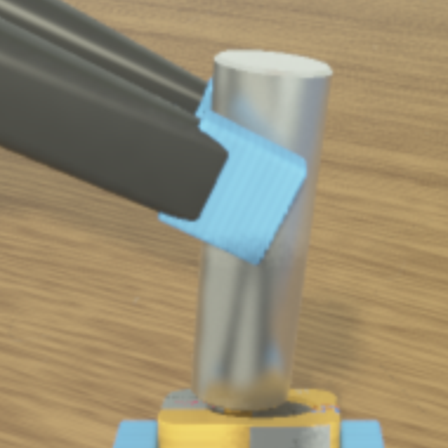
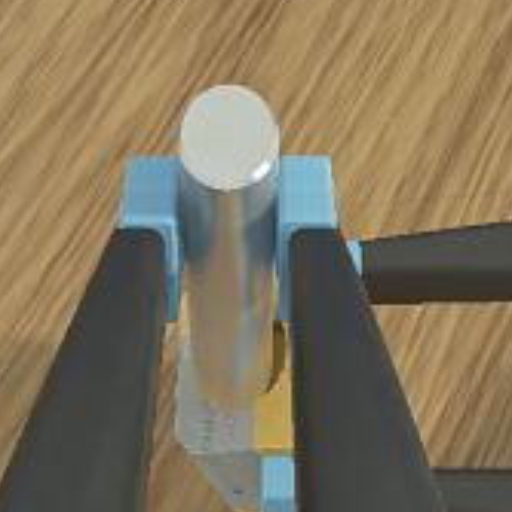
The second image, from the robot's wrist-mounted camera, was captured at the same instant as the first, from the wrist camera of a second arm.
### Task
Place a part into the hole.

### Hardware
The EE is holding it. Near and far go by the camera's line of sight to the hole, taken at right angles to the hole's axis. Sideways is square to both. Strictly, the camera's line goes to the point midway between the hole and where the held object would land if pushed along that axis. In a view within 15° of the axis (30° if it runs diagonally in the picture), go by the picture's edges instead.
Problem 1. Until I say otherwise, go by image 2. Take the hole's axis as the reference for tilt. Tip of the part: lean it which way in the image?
Right
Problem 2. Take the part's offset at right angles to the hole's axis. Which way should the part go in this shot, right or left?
It should go right.
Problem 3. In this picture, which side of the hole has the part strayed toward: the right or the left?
It has strayed toward the left.
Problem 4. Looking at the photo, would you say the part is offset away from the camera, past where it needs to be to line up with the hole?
No
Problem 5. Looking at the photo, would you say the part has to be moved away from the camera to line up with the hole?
Yes
